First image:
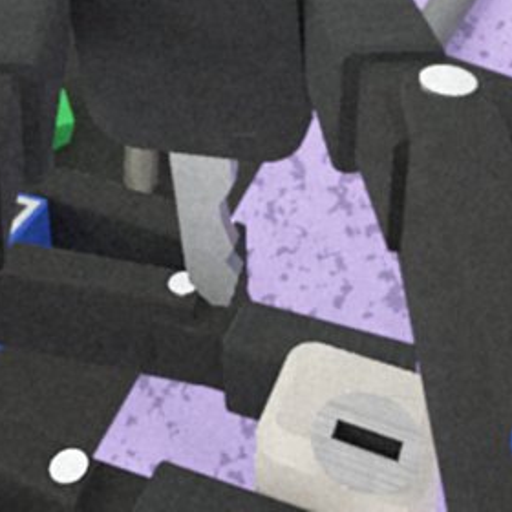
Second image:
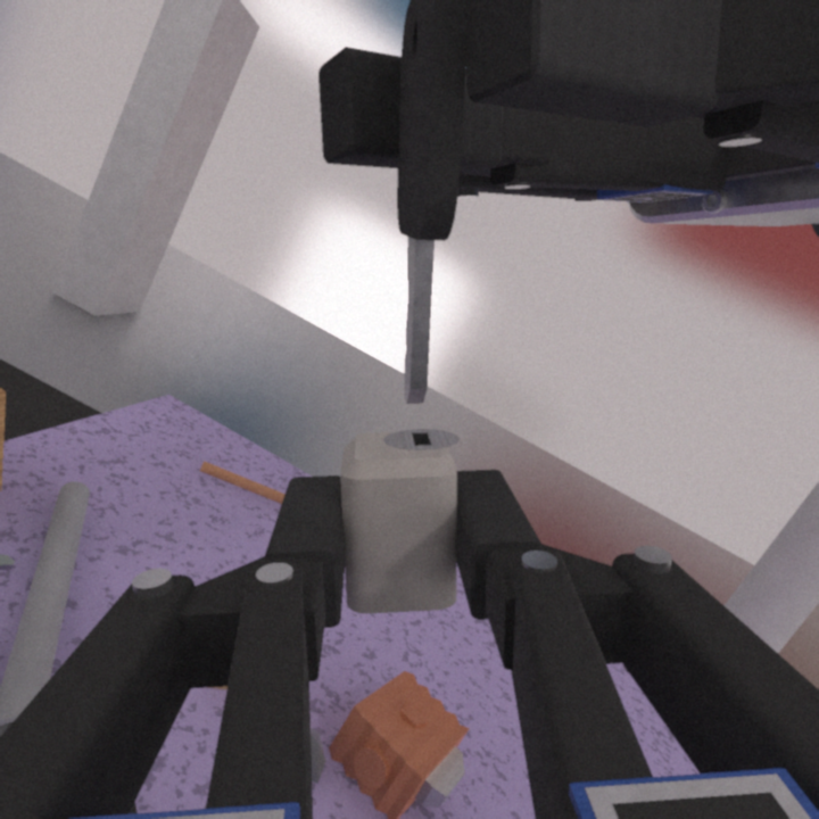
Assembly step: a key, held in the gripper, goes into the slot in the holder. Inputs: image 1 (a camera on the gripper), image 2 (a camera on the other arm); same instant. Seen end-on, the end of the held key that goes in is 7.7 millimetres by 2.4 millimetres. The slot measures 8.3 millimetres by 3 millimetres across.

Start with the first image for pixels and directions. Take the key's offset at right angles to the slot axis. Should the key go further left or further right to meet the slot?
right
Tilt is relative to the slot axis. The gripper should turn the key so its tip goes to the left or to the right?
So the tip goes to the left.
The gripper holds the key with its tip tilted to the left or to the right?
The tip is tilted to the right.
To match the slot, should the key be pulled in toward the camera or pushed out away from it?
Pulled in
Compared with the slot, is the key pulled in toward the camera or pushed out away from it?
Pushed out
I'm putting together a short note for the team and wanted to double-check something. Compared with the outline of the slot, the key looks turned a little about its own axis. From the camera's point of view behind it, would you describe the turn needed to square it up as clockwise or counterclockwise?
Clockwise
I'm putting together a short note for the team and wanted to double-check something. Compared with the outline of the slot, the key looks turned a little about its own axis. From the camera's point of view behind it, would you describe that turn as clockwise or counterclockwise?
Counterclockwise
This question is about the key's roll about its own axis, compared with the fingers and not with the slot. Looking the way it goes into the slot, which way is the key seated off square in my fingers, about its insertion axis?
Clockwise
